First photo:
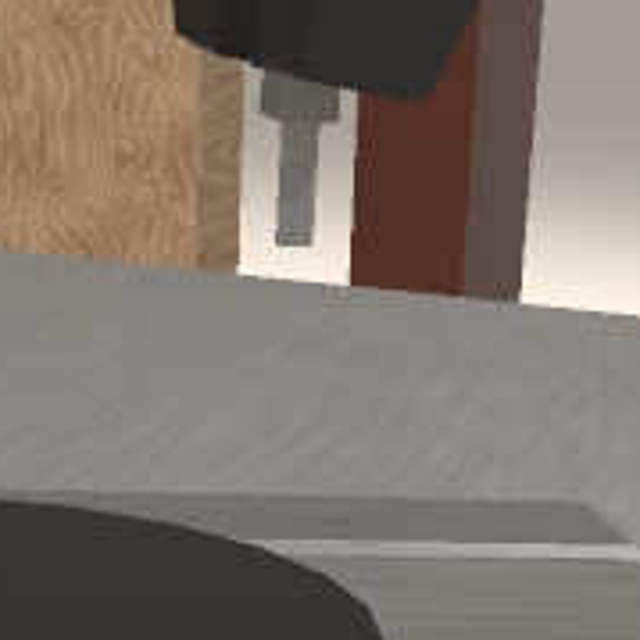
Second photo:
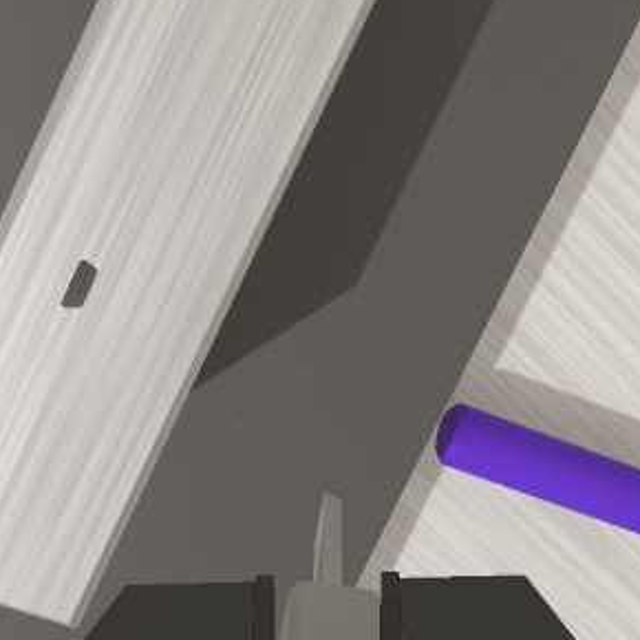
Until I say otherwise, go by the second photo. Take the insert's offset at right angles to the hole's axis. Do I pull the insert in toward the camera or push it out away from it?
Pull it in toward the camera, 6 mm.
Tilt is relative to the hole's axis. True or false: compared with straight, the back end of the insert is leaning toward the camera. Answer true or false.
true
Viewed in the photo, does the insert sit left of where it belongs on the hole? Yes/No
No
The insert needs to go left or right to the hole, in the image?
Left
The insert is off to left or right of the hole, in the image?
Right
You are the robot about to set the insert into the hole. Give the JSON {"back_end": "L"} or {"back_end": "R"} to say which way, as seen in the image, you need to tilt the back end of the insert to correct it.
{"back_end": "R"}
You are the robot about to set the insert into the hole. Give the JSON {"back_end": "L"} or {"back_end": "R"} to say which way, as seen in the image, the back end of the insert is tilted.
{"back_end": "L"}
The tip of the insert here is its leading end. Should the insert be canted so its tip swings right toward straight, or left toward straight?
Left
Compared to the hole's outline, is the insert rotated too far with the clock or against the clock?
against
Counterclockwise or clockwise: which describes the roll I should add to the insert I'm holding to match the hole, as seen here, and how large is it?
Clockwise, 14.6°.
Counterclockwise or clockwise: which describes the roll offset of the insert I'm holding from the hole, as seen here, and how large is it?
Counterclockwise, 14.6°.
